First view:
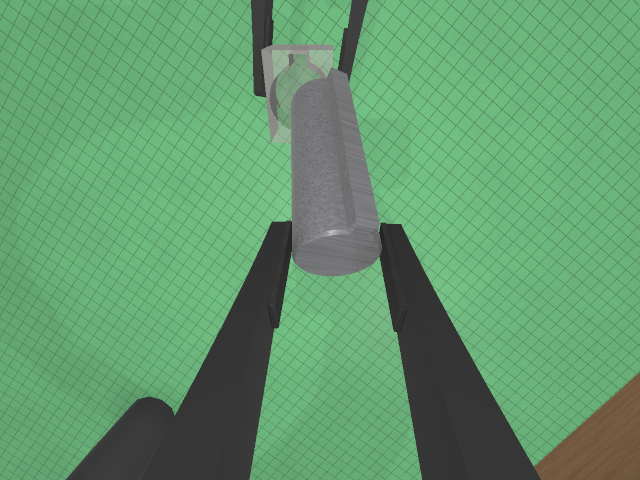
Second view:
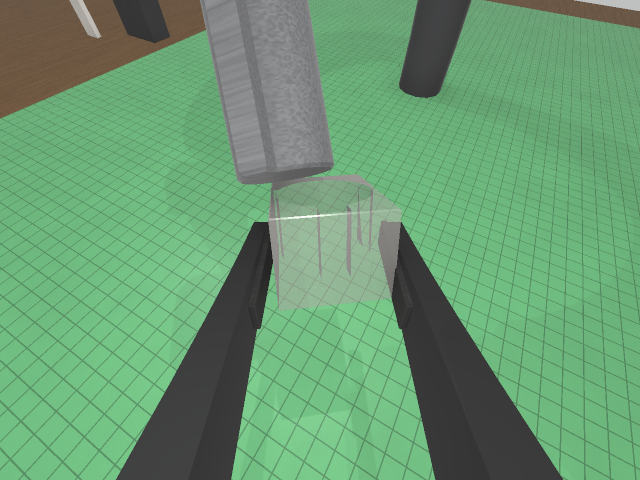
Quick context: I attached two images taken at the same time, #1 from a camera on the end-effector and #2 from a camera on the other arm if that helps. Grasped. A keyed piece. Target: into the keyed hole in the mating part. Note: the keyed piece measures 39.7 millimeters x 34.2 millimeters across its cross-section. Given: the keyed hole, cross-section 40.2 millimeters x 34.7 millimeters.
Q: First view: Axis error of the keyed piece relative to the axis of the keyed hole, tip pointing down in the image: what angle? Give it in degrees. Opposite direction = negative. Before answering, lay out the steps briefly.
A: Tip at (321,108)
50 mm back along its center line: (327,170)
If it were straight, that would be at (317,139)
The difference has a component of 33.2 px down in the image
At about 2.14 px/mm, that's 33.2 / 2.14 = 15.5 mm
Its back end leans asin(15.5 / 50) = 18° that way, so its tip points up in the image
So: -18
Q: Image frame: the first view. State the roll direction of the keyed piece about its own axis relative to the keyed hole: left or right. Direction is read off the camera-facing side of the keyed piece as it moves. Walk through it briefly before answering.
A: Across its tip, its midline runs from (294,98) to (345,117)
Matched to the keyed hole, that would run from (293,109) to (348,107)
So it's rolled about 24° right
So: right
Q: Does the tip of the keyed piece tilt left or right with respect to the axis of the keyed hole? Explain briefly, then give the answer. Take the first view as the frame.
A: Tip at (321,108)
50 mm back along its center line: (327,170)
If it were straight, that would be at (317,139)
The difference has a component of 10.7 px right
At about 2.22 px/mm, that's 10.7 / 2.22 = 4.8 mm
Its back end leans asin(4.8 / 50) = 6° that way, so its tip points left
So: left
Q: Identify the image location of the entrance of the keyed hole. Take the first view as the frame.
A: (299,101)
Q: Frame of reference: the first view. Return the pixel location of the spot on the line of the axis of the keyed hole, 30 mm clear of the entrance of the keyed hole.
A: (293,116)
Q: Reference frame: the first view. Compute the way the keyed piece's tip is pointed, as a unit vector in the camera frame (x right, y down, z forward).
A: [-0.06, -0.84, 0.54]
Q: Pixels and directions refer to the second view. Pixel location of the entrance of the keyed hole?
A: (324,191)
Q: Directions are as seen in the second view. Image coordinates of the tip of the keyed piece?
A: (287,176)
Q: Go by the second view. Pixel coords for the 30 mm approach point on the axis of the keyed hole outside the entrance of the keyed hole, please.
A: (321,97)
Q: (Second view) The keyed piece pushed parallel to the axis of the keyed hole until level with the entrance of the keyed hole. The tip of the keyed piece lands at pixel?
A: (288,192)
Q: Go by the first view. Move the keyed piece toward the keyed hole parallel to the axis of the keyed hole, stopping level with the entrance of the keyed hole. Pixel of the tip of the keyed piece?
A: (321,105)
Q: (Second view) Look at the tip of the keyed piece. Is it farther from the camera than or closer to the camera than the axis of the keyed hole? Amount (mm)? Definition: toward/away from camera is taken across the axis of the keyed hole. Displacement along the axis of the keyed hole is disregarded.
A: 1.3 mm farther
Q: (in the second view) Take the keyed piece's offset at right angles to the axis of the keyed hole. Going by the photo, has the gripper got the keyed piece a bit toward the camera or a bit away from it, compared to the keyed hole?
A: A bit away from the camera, 1.3 mm.
